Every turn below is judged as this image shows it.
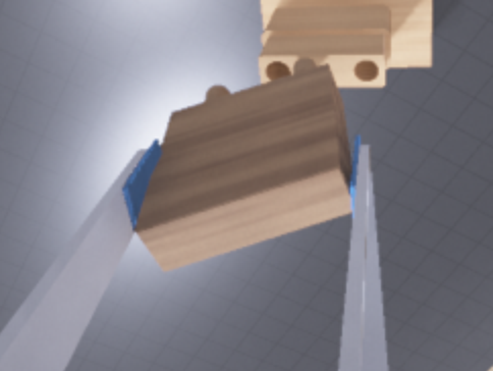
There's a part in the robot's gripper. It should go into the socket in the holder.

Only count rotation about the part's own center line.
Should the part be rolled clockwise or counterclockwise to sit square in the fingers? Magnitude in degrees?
13.2° clockwise
